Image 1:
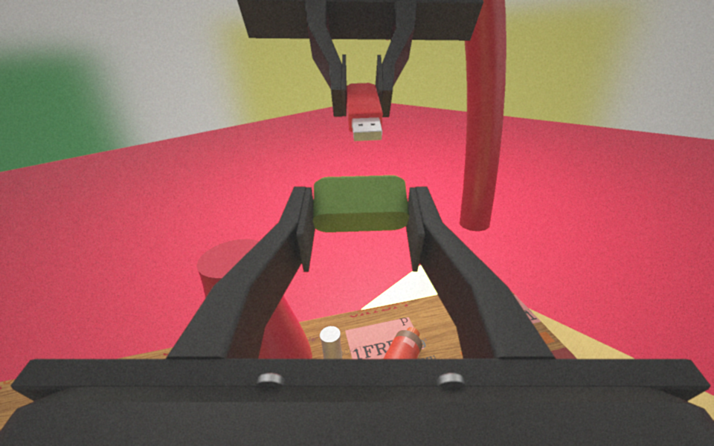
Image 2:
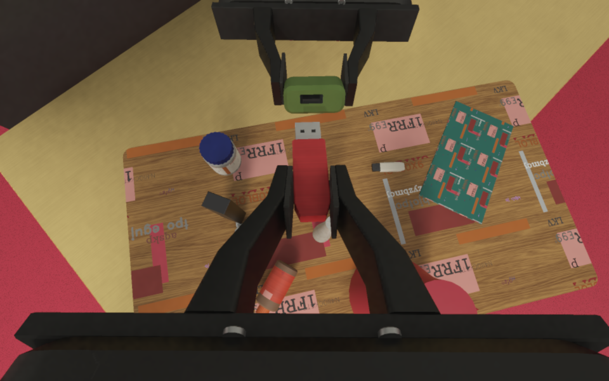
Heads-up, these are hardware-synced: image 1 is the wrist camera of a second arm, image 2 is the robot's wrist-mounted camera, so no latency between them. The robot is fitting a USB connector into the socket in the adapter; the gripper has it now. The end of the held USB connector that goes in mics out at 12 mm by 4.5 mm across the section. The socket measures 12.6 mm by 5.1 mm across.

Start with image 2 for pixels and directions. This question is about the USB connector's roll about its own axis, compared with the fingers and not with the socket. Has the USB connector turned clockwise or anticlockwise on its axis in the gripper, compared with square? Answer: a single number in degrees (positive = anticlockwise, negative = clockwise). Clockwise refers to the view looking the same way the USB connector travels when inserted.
-2
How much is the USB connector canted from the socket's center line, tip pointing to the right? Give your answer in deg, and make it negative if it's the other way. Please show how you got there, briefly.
Tip at (307, 125)
30 mm back along its center line: (310, 177)
If it were straight, that would be at (309, 160)
The difference has a component of 0.0 px to the left
At about 2.38 px/mm, that's 0.0 / 2.38 = 0.0 mm
Its back end leans asin(0.0 / 30) = 0° that way
Answer: 0
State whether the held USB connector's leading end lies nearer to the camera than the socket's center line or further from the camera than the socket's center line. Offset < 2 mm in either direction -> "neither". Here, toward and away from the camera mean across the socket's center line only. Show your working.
Image 2: tip at (307, 125), socket at (311, 99)
Image 1: tip at (367, 136), socket at (363, 182)
Let g be the gap along the axis, d the offset away from image 2's camera, and s the offset to the right in image 2
s ≈ -3.1 mm
In image 2 it looks 11.8 mm out along the axis: 0.39 g + 0.92 d + 0.02 s = 11.8
In image 1 it looks 19.3 mm out along the axis: 0.85 g - 0.52 d + 0.06 s = 19.3
Solving: g = 24.5 mm, d = 2.5 mm
Answer: Further
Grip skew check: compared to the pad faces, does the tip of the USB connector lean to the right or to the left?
Left
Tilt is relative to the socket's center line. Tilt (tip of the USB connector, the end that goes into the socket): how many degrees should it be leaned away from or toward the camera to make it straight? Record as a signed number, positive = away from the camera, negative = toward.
21°
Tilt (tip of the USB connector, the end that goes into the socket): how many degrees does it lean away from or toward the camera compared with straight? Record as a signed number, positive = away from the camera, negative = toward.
-21°
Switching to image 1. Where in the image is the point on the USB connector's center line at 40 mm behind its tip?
(361, 96)
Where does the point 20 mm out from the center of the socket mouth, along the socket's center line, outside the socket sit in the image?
(361, 140)
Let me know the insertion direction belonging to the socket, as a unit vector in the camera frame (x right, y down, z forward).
[0.04, 0.90, -0.42]
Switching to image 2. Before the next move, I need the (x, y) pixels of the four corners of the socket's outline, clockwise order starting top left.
(299, 94), (323, 94), (322, 103), (300, 103)
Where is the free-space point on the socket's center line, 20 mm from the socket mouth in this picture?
(312, 115)
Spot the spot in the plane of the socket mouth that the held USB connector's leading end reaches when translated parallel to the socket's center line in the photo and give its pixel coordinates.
(306, 104)
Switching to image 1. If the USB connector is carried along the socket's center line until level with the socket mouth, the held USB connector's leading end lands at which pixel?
(371, 186)
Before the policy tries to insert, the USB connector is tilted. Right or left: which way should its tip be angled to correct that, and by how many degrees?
Left, 3 degrees
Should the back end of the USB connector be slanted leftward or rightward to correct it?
It should be slanted rightward.
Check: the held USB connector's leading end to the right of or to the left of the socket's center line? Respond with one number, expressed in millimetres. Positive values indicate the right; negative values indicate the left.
2.7
